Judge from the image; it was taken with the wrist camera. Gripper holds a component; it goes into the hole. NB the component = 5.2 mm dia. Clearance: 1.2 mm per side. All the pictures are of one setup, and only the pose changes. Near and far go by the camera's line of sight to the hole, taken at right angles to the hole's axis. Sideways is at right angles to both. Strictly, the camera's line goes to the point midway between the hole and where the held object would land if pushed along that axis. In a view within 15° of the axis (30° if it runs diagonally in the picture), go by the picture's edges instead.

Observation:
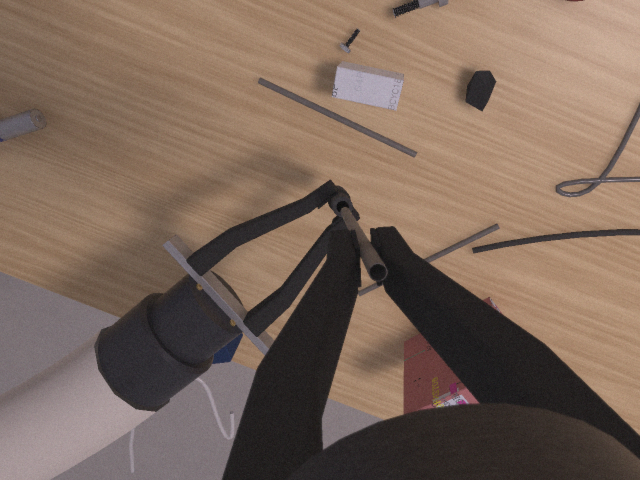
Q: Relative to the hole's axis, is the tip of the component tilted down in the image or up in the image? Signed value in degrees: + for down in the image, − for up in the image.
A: 0.0
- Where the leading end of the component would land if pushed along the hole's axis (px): (342, 207)
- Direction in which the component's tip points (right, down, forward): [-0.01, -0.17, 0.99]
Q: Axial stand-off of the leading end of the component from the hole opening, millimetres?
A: Unclear when looking along the axis: probably 16 to 47 mm. A side view would help.

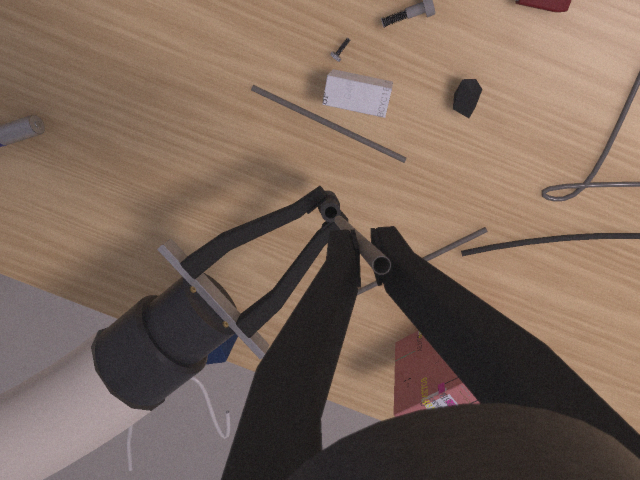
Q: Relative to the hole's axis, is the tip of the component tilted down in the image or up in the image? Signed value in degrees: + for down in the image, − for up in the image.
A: 2.7
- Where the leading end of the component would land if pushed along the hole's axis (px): (336, 213)
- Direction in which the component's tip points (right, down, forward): [-0.04, -0.12, 0.99]
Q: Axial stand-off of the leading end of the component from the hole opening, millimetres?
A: Unclear when looking along the axis: probably 25 to 57 mm. A side view would help.

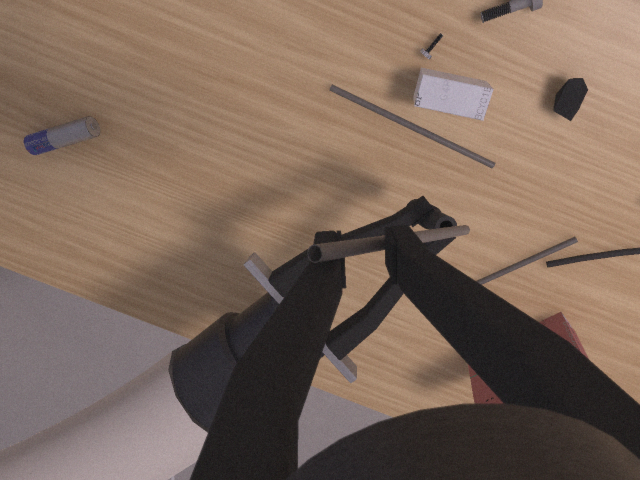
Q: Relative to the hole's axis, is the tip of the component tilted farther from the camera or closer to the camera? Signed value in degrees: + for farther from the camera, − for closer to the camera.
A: 32.6
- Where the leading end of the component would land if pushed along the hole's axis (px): (453, 224)
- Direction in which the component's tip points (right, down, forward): [0.54, -0.06, 0.84]
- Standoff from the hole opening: 20.8 mm

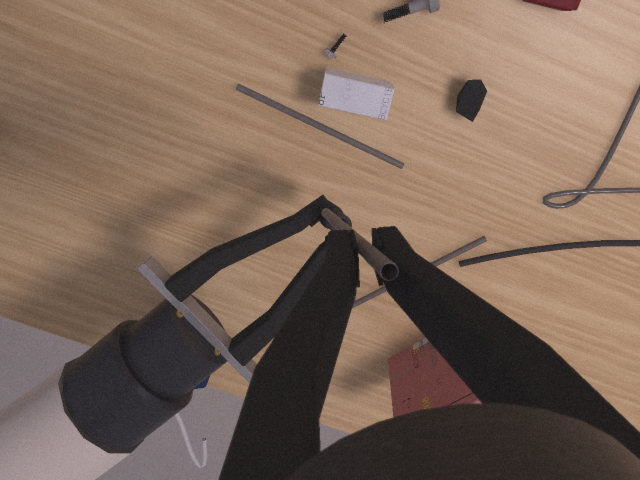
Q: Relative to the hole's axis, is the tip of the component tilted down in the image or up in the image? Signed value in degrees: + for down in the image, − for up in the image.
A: -0.3
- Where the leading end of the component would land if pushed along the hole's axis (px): (326, 212)
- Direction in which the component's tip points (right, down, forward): [-0.11, -0.17, 0.98]
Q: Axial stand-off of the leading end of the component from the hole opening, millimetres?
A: Unclear when looking along the axis: probably 0 to 20 mm. A side view would help.

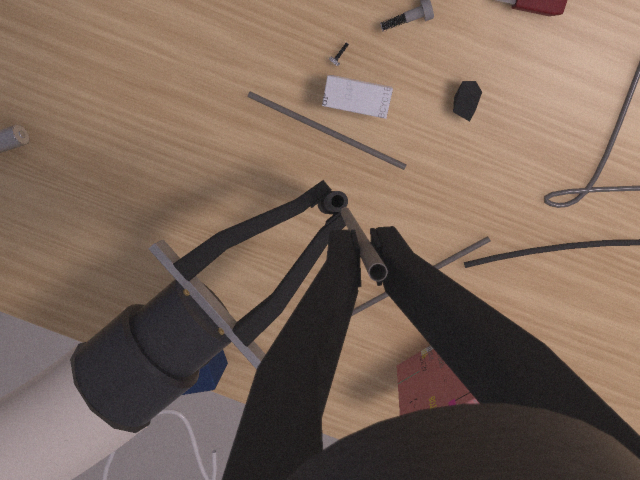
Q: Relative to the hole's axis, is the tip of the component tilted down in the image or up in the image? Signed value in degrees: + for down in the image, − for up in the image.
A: -6.7
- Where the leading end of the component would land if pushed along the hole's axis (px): (341, 211)
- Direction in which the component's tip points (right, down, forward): [-0.01, -0.17, 0.99]
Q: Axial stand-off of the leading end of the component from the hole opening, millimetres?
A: Unclear when looking along the axis: probably 10 to 40 mm. A side view would help.

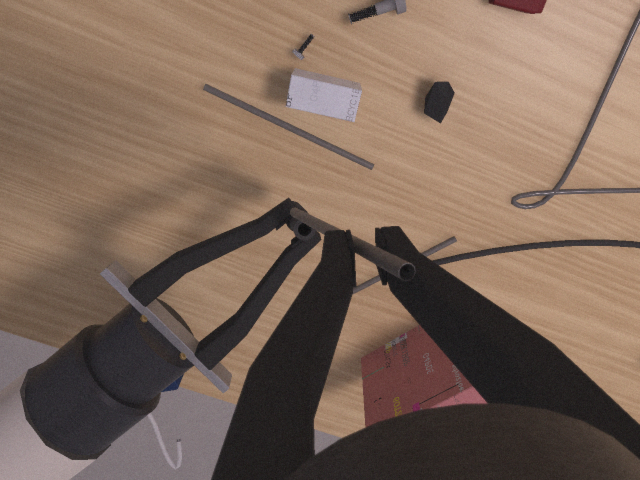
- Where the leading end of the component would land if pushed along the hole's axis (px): (294, 211)
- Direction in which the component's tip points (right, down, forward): [-0.27, -0.17, 0.95]
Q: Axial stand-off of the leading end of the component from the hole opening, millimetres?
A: Unclear when looking along the axis: probably 0 to 22 mm. A side view would help.

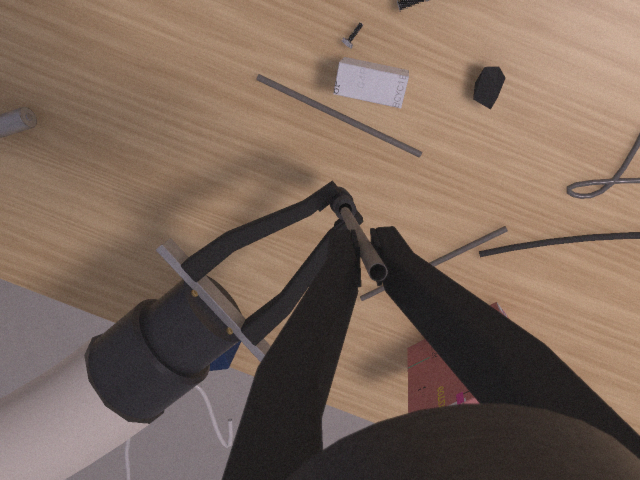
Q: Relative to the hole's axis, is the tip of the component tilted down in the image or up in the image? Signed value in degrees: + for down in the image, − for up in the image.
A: 0.0
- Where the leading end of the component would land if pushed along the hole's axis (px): (344, 210)
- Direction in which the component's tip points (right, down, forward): [-0.01, -0.17, 0.99]
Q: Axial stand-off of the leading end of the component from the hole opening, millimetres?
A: Unclear when looking along the axis: probably 0 to 29 mm. A side view would help.

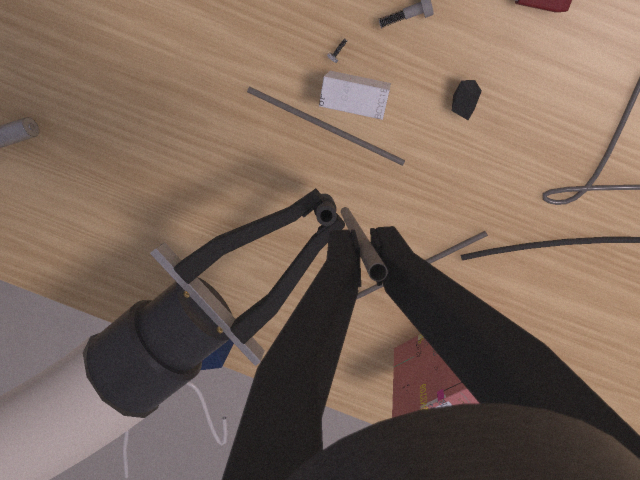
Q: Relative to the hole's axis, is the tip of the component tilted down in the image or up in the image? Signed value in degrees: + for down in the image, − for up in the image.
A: -0.4
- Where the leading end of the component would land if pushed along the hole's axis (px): (342, 206)
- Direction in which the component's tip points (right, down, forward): [-0.01, -0.17, 0.99]
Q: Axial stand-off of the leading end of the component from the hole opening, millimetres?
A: Unclear when looking along the axis: probably 18 to 50 mm. A side view would help.
